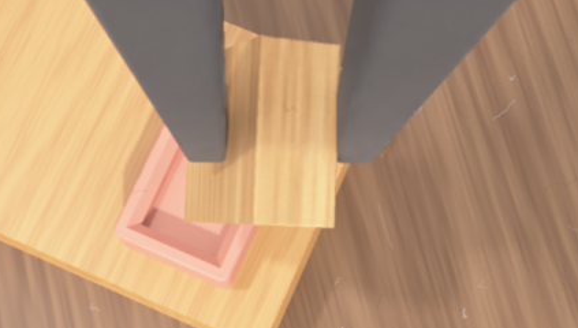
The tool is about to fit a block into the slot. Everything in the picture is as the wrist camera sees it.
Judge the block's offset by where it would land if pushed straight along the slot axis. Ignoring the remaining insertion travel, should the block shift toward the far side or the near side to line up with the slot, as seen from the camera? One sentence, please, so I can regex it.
It should shift toward the far side.
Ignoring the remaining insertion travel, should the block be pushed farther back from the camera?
Yes.
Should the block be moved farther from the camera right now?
Yes
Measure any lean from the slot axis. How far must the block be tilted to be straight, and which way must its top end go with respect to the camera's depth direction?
19.8 degrees, top end away from the camera
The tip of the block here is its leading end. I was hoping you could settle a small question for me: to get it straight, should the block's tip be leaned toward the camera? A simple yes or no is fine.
Yes
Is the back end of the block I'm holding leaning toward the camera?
Yes.
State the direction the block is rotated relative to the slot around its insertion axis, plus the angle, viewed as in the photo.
counterclockwise, 24.1°
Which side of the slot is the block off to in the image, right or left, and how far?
Right, 3 mm
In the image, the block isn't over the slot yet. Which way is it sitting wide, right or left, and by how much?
Right, 3 mm
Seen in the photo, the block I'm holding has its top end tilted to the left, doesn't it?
No
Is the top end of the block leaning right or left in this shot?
Right.
